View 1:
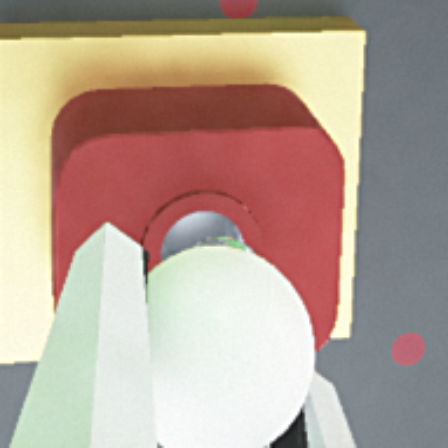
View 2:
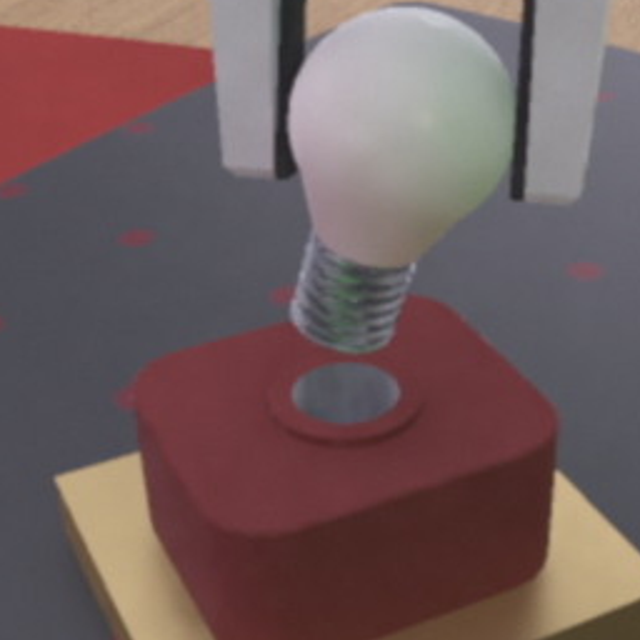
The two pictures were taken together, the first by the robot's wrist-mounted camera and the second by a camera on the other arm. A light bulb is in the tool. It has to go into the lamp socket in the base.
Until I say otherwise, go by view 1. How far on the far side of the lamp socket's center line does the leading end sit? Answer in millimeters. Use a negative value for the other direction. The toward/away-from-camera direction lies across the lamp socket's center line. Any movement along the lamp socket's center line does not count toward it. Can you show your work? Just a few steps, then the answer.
View 1: leading end at (221, 276), lamp socket at (202, 251)
View 2: leading end at (340, 324), lamp socket at (345, 392)
Let g be the gap along the axis, d the offset away from view 1's camera, and s the offset to the right in view 1
s ≈ 1.5 mm
In view 1 it looks 4.8 mm out along the axis: 0.48 g + 0.88 d - 0.01 s = 4.8
In view 2 it looks 8.9 mm out along the axis: 0.82 g + 0.4 d - 0.4 s = 8.9
Solving: g = 12.1 mm, d = -1.2 mm
Answer: -1.2

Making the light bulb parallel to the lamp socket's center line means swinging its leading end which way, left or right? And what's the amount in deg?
Left, 8 degrees

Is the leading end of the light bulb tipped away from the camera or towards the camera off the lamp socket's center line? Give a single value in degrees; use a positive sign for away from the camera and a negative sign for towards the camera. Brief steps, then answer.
Leading end at (221, 276)
30 mm back along its center line: (214, 348)
If it were straight, that would be at (262, 383)
The difference has a component of 45.3 px towards the camera
At about 6.52 px/mm, that's 45.3 / 6.52 = 6.9 mm
Its rear end leans asin(6.9 / 30) = 13° that way, so its leading end points away from the camera
Answer: 13
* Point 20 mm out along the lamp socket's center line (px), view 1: (223, 310)
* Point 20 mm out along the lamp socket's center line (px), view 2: (341, 264)
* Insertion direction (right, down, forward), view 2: [0.00, 0.82, 0.58]
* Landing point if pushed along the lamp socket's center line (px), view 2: (342, 399)
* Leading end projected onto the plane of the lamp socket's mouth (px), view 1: (208, 243)

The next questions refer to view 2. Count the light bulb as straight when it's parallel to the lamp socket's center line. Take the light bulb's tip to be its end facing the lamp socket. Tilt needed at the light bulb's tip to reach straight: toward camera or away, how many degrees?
Toward, 4°

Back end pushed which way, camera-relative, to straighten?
Away from the camera.
